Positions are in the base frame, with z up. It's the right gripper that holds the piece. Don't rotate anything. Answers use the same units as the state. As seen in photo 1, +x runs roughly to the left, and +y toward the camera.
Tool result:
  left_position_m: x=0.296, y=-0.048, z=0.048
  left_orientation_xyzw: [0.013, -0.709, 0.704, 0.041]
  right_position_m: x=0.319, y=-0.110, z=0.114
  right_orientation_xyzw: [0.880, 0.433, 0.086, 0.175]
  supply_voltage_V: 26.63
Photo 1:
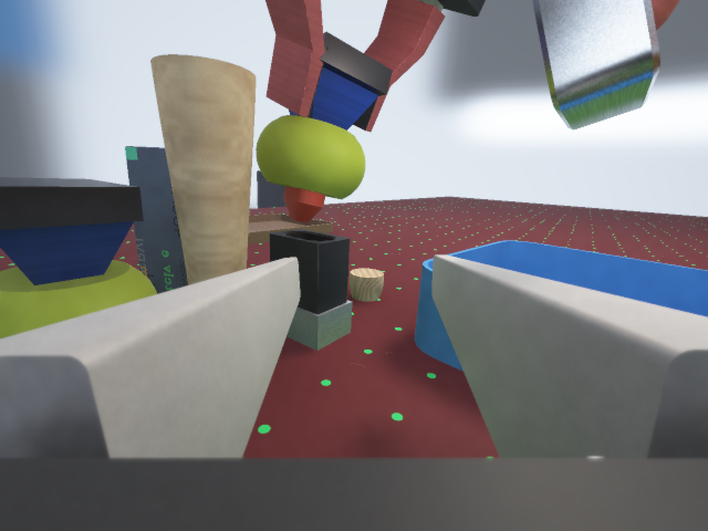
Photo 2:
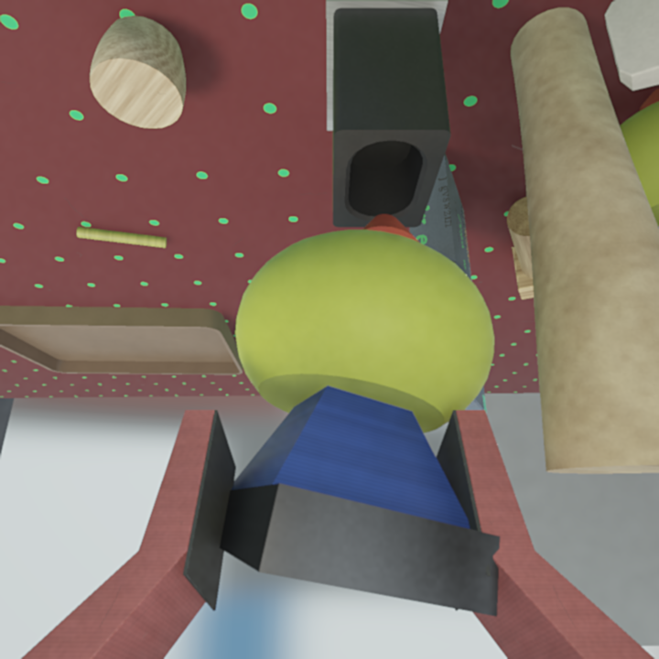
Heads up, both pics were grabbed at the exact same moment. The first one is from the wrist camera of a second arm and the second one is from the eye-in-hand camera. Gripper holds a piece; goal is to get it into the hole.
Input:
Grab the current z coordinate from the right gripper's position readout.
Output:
0.114 m
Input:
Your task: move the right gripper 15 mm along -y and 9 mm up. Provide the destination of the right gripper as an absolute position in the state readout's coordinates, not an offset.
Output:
x=0.319, y=-0.125, z=0.123
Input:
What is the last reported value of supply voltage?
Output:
26.63 V
